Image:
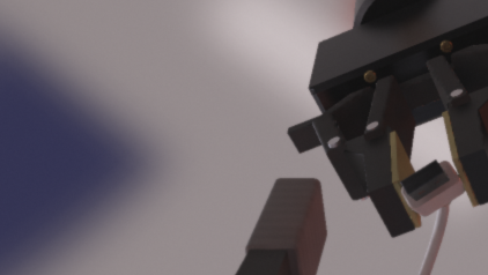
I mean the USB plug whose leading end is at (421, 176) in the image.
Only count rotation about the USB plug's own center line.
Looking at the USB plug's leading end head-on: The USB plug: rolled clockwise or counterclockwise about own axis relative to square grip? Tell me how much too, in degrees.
12° counterclockwise
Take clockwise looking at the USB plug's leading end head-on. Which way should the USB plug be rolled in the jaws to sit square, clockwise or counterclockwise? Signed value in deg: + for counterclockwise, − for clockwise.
-12
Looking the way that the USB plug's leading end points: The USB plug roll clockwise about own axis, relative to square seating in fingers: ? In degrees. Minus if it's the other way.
+12
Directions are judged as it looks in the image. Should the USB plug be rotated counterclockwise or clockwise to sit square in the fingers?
Clockwise
